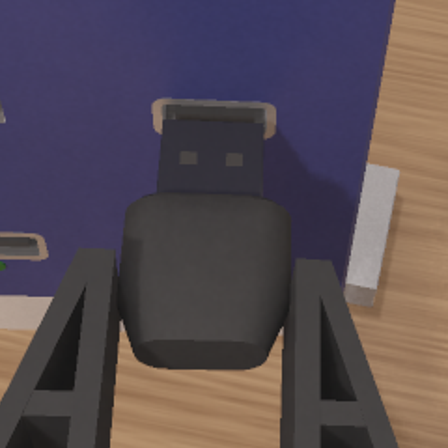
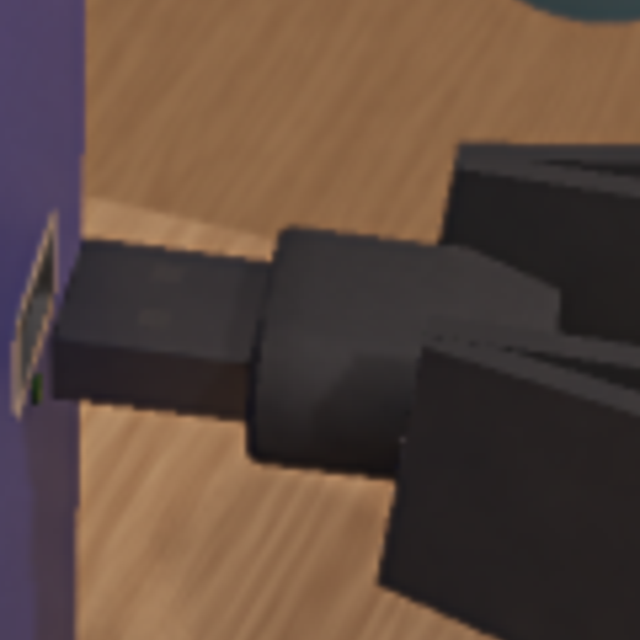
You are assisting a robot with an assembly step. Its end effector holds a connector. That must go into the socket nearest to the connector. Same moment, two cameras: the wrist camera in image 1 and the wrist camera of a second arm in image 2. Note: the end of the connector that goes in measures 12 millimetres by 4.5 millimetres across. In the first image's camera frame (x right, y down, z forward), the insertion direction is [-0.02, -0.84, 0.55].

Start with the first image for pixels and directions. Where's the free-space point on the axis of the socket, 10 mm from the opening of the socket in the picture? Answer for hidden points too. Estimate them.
(210, 187)

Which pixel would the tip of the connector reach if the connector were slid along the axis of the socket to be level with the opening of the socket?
(214, 118)

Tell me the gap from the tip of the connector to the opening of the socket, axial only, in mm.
1.9

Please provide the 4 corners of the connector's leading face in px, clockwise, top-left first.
(162, 117), (264, 121), (263, 144), (164, 140)

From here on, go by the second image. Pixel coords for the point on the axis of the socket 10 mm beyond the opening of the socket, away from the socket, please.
(199, 335)

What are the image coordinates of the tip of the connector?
(66, 316)

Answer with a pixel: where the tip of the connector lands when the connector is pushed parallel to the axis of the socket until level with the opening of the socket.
(34, 311)

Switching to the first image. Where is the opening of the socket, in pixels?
(214, 119)

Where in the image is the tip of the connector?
(214, 131)

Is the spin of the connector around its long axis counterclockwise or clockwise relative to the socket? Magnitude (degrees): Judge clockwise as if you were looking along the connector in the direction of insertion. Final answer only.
0.0°

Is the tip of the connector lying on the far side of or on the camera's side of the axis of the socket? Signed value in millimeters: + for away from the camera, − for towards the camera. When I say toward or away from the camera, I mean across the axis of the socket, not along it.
-0.1

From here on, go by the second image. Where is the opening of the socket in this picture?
(34, 313)

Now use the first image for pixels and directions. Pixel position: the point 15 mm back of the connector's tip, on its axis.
(207, 237)
